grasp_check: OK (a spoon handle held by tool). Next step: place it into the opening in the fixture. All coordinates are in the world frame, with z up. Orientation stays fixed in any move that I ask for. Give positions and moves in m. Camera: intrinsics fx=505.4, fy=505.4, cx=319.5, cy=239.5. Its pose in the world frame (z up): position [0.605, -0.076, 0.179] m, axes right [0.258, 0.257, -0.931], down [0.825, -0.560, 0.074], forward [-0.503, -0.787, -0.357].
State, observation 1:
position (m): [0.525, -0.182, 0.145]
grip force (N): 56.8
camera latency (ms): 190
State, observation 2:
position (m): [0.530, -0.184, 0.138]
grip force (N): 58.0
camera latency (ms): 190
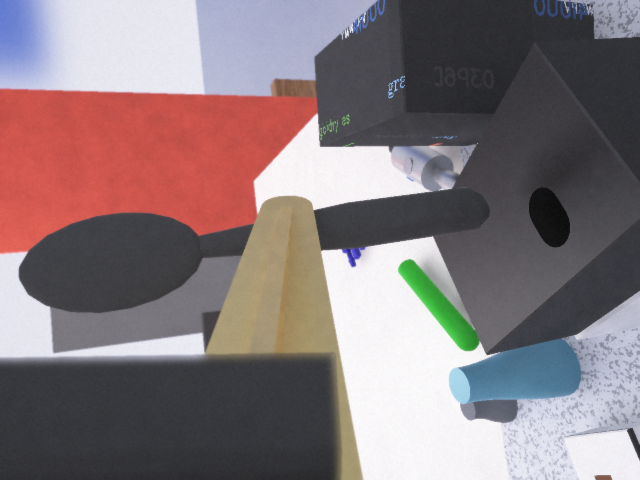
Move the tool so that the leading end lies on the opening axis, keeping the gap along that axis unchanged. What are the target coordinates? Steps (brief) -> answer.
Now at [0.530, -0.184, 0.138]
Move by [0.012, 0.009, 0.001]
x: 0.530 + 0.012 = 0.542
y: -0.184 + 0.009 = -0.175
z: 0.138 + 0.001 = 0.139
Final answer: [0.542, -0.175, 0.139]
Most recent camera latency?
190 ms
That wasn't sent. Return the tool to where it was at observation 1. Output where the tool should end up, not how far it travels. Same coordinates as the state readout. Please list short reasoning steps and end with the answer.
Now at [0.530, -0.184, 0.138]
Move by [-0.005, 0.002, 0.007]
x: 0.530 - 0.005 = 0.525
y: -0.184 + 0.002 = -0.182
z: 0.138 + 0.007 = 0.145
Final answer: [0.525, -0.182, 0.145]
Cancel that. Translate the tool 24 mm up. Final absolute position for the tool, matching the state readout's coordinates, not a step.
[0.530, -0.184, 0.162]
